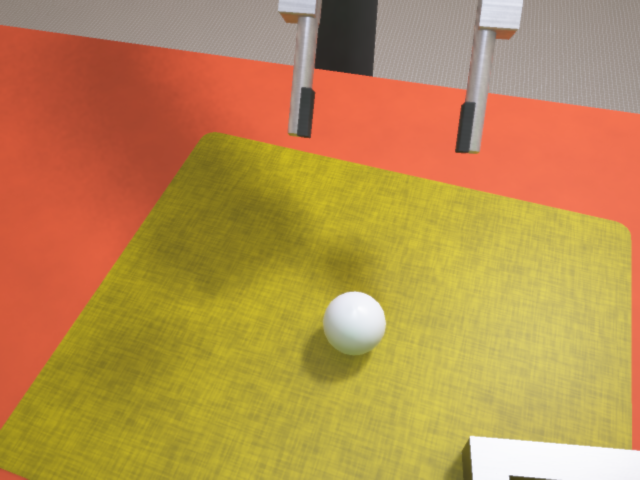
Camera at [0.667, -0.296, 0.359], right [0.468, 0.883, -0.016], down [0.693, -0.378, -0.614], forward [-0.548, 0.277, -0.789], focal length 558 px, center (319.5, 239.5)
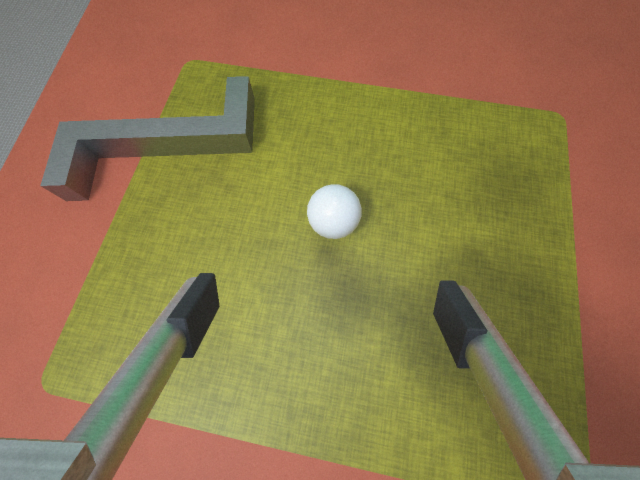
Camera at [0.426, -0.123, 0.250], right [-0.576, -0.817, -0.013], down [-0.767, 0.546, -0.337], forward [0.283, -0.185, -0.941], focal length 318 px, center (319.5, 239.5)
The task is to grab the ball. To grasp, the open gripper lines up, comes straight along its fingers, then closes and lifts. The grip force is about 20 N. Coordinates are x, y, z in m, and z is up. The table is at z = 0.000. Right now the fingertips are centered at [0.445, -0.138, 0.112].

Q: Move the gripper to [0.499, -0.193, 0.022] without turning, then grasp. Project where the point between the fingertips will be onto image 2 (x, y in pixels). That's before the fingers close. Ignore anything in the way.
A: [342, 217]

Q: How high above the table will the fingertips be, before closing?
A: 0.022 m

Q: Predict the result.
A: It's held firmly, and lifts cleanly.
